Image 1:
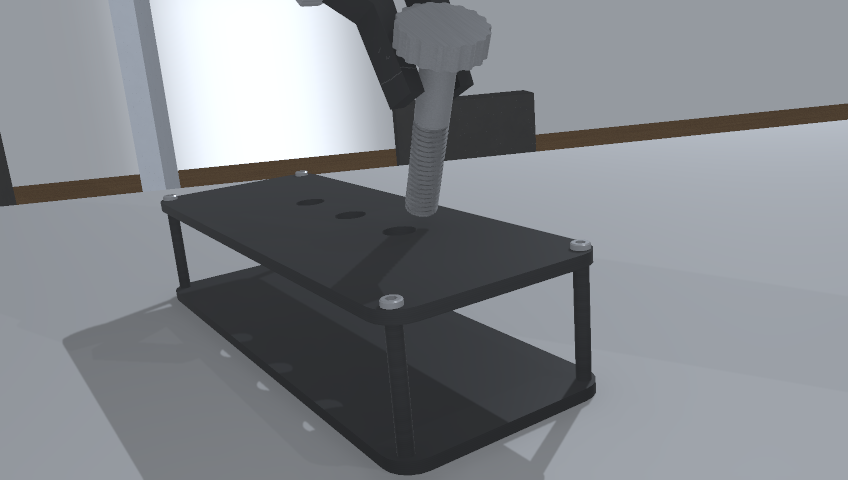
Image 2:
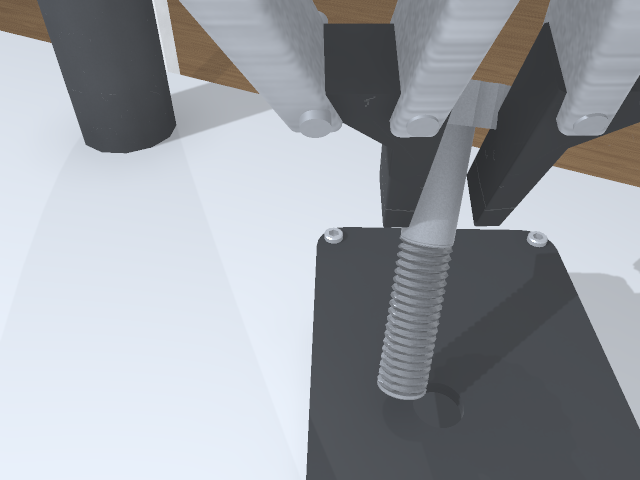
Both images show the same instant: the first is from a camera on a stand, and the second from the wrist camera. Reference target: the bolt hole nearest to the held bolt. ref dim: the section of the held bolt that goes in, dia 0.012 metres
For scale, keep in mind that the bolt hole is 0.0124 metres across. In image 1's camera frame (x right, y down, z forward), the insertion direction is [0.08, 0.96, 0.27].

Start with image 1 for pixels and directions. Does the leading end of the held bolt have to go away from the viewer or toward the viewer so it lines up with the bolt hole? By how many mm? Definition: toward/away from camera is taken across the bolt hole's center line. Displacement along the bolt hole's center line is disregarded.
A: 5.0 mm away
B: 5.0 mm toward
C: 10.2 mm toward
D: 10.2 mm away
B
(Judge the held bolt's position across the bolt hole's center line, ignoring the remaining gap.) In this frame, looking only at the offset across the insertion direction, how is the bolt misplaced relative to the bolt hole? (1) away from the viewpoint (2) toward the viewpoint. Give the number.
1
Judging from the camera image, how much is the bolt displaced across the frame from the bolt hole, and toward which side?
8.4 mm toward the right
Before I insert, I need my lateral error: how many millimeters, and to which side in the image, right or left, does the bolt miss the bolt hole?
8.4 mm, right
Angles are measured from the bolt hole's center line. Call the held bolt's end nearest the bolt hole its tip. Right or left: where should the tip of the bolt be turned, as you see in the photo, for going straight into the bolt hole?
right
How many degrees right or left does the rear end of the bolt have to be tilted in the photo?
9° left.
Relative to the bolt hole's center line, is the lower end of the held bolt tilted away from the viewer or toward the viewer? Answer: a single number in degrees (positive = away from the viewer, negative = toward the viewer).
27
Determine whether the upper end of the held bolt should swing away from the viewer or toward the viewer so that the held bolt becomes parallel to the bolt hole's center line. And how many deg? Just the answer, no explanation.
27° away
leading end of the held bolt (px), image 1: [421, 207]
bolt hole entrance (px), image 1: [399, 230]
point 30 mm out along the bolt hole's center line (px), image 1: [391, 145]
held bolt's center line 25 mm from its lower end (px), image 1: [428, 148]
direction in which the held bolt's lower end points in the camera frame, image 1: [-0.10, 0.74, 0.66]
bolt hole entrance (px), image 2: [438, 404]
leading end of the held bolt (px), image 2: [401, 387]
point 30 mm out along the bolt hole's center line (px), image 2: [459, 325]
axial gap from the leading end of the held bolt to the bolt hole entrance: 6.6 mm
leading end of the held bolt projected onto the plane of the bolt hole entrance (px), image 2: [398, 403]
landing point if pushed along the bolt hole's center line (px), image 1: [422, 225]
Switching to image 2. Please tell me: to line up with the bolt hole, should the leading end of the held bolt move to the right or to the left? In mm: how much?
9.3 mm right
